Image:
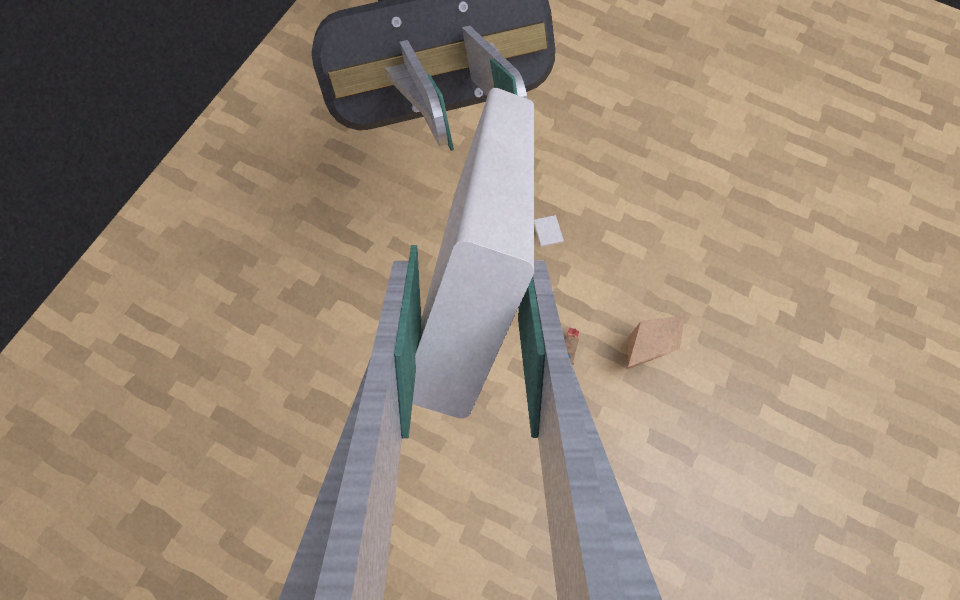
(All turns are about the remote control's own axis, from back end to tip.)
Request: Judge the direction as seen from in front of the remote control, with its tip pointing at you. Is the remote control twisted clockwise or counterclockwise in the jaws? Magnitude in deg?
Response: 18 degrees counterclockwise

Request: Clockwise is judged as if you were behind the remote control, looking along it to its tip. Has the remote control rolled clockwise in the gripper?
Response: Yes

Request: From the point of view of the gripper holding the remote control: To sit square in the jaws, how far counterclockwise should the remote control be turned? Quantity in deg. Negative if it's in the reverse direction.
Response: 18

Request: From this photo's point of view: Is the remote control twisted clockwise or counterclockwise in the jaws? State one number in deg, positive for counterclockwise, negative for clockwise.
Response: -18
